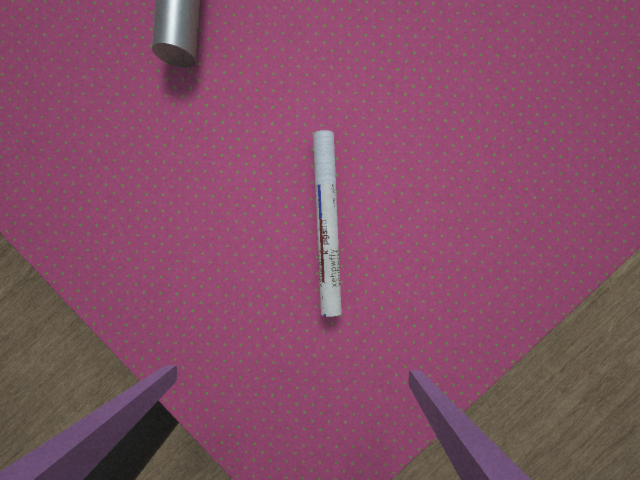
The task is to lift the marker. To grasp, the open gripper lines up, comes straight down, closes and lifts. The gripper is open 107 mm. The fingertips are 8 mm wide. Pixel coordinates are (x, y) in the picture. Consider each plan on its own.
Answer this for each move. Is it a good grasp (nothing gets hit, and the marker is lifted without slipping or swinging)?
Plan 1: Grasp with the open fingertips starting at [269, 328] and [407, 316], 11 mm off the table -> No
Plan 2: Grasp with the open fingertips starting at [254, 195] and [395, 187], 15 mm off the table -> No
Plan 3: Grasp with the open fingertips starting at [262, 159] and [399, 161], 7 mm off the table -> Yes
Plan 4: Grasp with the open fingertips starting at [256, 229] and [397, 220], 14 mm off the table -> No
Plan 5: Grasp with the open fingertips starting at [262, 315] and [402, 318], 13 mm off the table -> No
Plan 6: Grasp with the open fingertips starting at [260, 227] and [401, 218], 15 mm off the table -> No
